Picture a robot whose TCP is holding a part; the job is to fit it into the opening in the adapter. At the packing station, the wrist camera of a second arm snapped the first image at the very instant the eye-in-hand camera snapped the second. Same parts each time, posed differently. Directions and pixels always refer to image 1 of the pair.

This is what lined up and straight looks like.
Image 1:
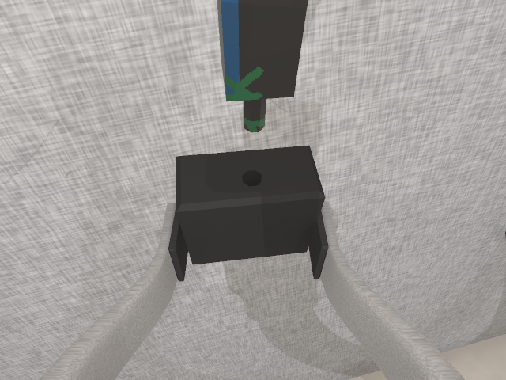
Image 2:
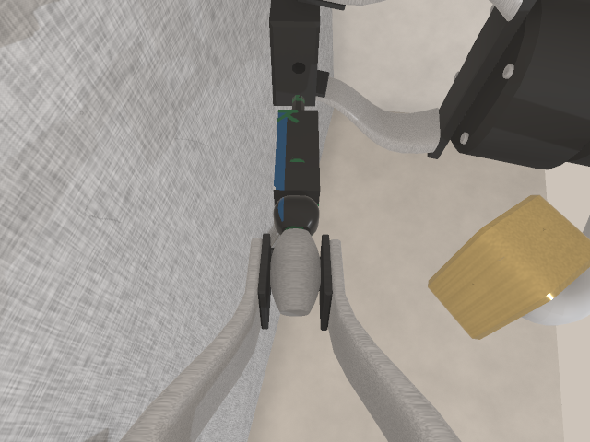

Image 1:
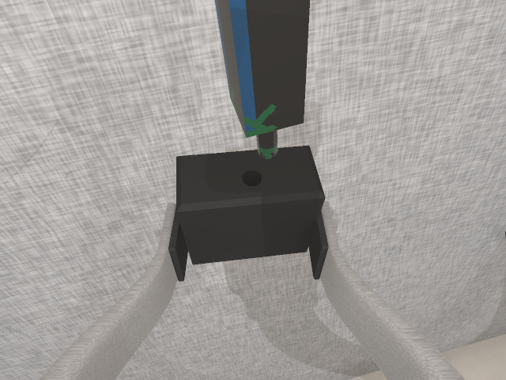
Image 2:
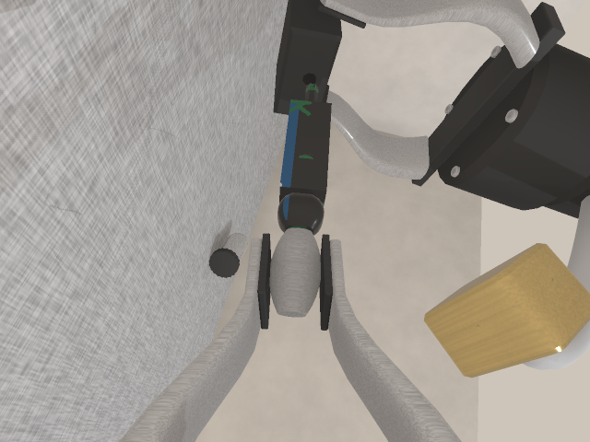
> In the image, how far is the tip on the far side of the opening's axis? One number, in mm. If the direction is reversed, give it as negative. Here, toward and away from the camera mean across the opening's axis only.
1
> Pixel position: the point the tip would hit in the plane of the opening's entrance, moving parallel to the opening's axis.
(265, 177)
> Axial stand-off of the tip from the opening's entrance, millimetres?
10 mm

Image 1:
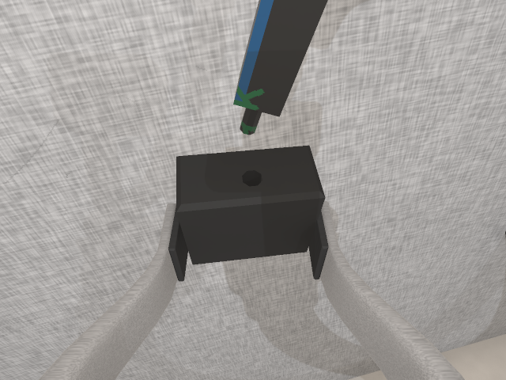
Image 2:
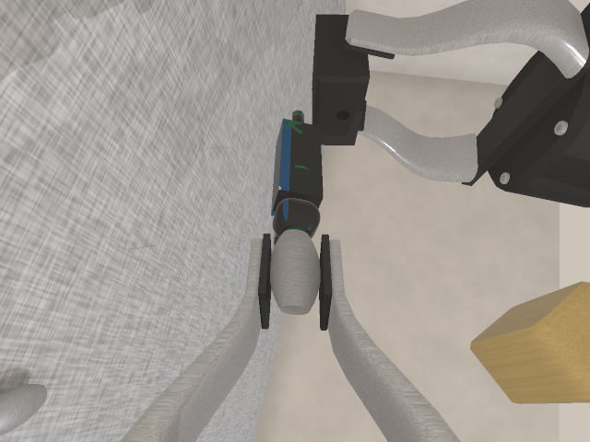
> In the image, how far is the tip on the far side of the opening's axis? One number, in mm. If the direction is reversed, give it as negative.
17
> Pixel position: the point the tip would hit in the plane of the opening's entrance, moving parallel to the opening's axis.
(247, 131)
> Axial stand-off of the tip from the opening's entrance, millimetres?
1 mm
